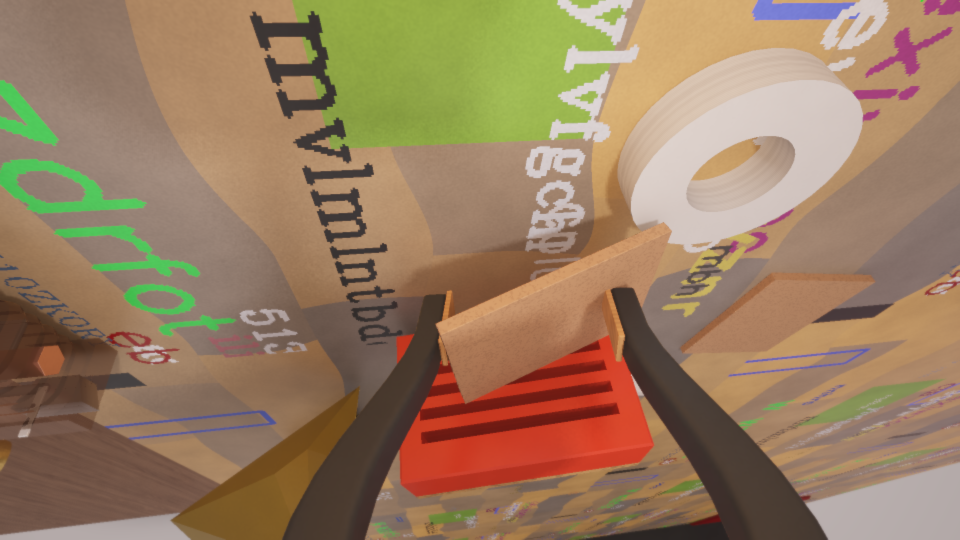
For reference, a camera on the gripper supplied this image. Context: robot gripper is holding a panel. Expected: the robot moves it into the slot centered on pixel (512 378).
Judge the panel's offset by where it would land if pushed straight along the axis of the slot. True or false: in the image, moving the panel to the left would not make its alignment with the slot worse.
True

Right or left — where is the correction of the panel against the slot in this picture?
Left

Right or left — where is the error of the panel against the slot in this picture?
Right

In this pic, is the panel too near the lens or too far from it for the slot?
Too far

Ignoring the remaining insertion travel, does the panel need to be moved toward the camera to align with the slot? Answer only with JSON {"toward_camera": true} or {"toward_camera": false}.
{"toward_camera": true}

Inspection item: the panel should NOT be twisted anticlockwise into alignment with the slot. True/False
True

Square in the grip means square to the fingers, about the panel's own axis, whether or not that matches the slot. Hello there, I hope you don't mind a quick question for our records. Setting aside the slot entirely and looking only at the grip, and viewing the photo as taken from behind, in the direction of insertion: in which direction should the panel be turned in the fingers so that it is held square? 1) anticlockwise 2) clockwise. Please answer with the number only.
2

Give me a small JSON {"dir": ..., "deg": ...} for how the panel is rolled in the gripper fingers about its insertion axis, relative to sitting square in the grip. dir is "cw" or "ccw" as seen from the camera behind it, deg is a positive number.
{"dir": "ccw", "deg": 25}

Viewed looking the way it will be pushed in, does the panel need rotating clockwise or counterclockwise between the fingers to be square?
clockwise
